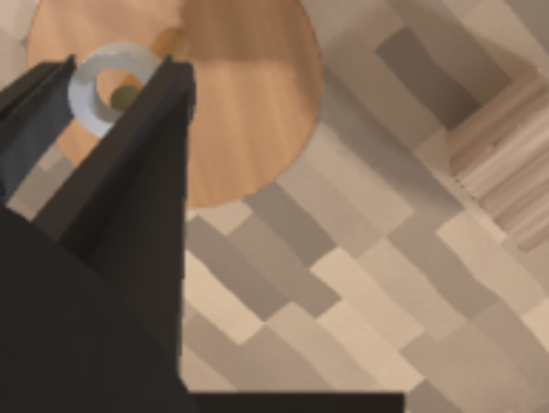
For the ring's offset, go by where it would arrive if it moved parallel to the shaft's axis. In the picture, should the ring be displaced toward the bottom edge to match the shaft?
Yes
